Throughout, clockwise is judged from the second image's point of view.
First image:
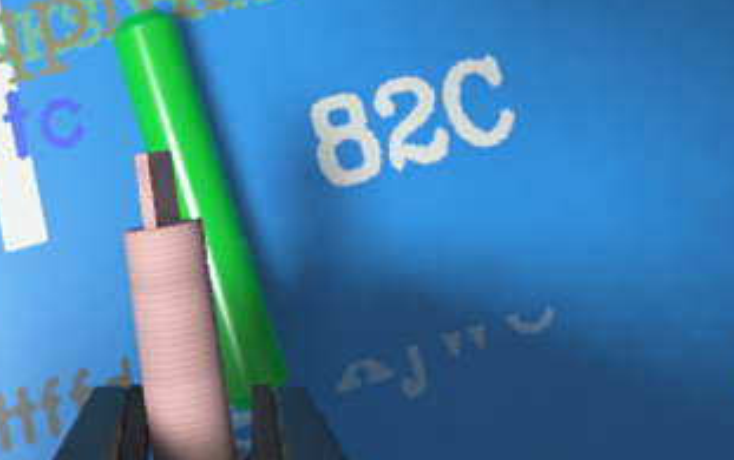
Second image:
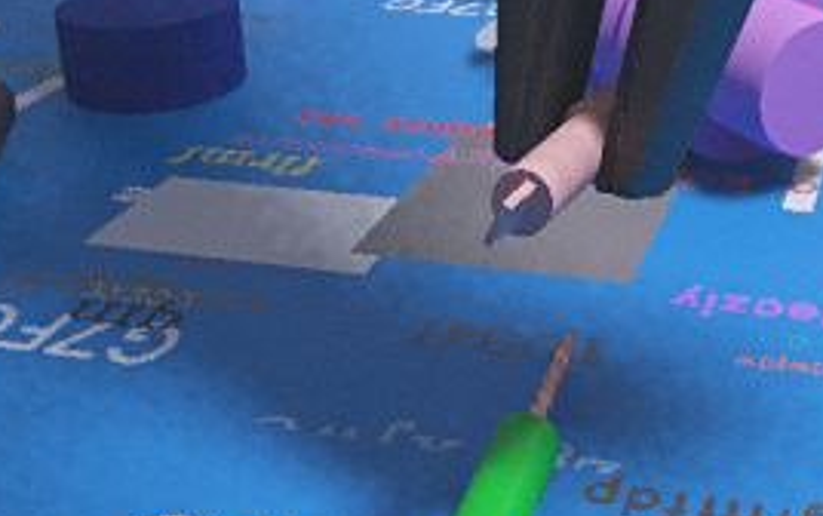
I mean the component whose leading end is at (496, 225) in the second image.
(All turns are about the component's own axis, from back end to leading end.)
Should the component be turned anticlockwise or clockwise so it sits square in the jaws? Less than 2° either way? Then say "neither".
Anticlockwise
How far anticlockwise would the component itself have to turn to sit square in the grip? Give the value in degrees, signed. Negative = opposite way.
22
